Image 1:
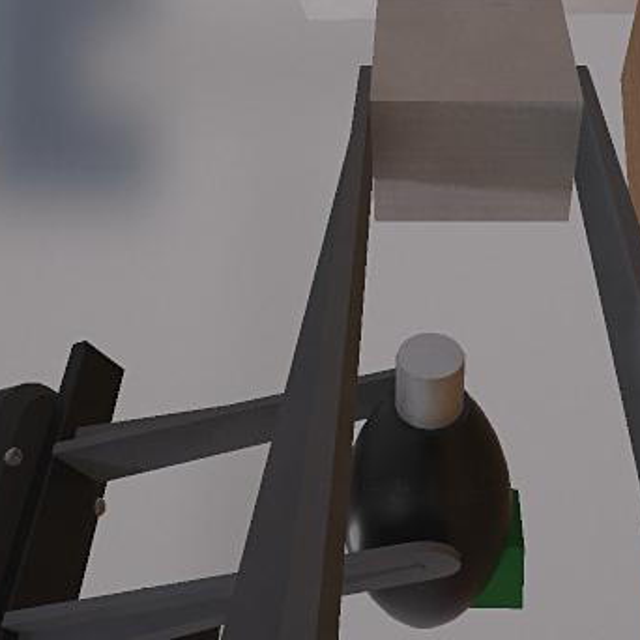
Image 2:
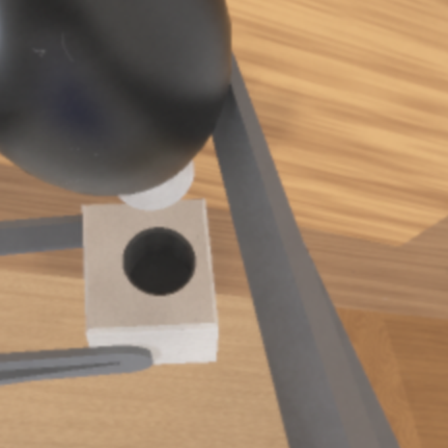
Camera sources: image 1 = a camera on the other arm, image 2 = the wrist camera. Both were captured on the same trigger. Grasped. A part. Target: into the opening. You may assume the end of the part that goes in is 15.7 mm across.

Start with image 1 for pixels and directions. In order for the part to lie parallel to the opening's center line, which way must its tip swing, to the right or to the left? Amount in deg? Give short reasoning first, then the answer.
Tip at [430, 355]
50 mm back along its center line: [426, 509]
If it were straight, that would be at [430, 477]
The difference has a component of 2.8 px to the left
At about 3.94 px/mm, that's 2.8 / 3.94 = 0.7 mm
Its tail end leans asin(0.7 / 50) = 1° that way, so its tip points to the right
Answer: Left, 1 degree

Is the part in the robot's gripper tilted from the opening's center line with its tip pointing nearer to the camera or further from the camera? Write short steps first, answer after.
Tip at [430, 355]
50 mm back along its center line: [426, 509]
If it were straight, that would be at [430, 477]
The difference has a component of 34.4 px nearer to the camera
At about 3.74 px/mm, that's 34.4 / 3.74 = 9.2 mm
Its tail end leans asin(9.2 / 50) = 11° that way, so its tip points further from the camera
Answer: Further
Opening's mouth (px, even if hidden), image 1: [468, 155]
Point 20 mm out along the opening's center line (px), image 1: [465, 230]
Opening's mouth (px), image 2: [158, 260]
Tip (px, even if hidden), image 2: [153, 173]
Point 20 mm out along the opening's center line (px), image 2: [156, 226]
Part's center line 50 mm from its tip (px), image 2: [81, 29]
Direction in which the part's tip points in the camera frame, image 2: [0.30, 0.51, 0.81]
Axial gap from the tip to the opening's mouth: 59.7 mm
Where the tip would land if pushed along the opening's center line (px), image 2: [160, 287]
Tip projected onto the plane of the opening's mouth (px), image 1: [432, 155]

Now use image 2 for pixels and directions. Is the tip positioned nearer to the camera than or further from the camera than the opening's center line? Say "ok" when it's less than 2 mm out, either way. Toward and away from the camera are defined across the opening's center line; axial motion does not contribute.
Nearer

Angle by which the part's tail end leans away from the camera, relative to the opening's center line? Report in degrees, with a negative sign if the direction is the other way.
-1
